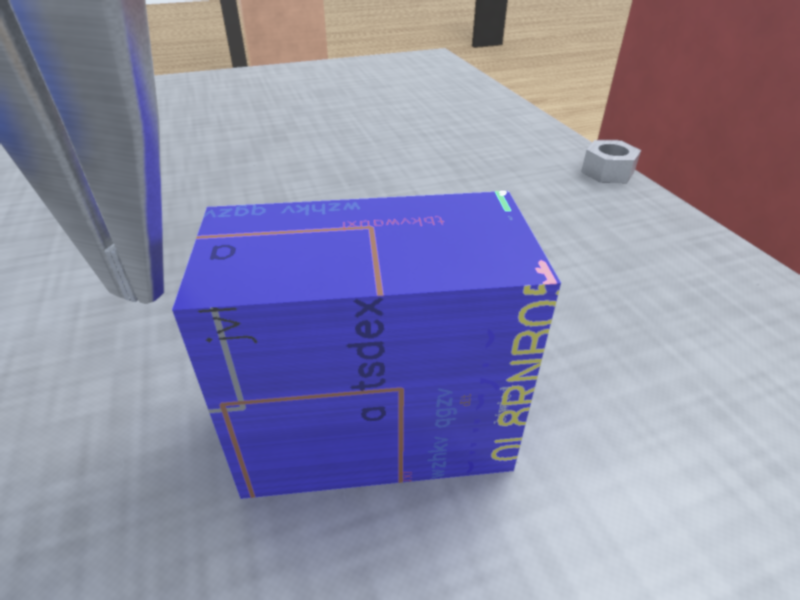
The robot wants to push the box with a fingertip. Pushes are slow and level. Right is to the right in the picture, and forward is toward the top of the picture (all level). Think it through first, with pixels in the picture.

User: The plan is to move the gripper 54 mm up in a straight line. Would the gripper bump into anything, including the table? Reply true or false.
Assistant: Path of the gripper's tip: (138, 295) to (60, 105)
Height above the table: 72 mm to 126 mm
Nothing is in the way.
Answer: false
